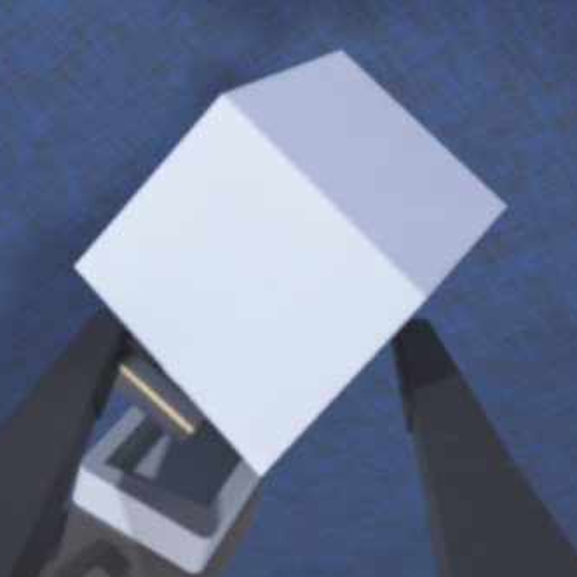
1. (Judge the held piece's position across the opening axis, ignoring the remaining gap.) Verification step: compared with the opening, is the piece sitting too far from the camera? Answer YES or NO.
NO
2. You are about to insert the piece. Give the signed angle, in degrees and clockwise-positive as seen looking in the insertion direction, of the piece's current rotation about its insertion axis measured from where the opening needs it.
+7°
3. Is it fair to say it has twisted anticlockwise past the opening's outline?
No
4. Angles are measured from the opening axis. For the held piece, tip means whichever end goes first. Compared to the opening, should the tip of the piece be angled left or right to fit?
Right.
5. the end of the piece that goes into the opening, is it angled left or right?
left
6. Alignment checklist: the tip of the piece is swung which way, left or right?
left
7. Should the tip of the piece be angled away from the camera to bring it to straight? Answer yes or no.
no
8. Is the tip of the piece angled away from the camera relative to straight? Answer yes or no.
yes
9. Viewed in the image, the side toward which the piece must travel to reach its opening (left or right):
Right
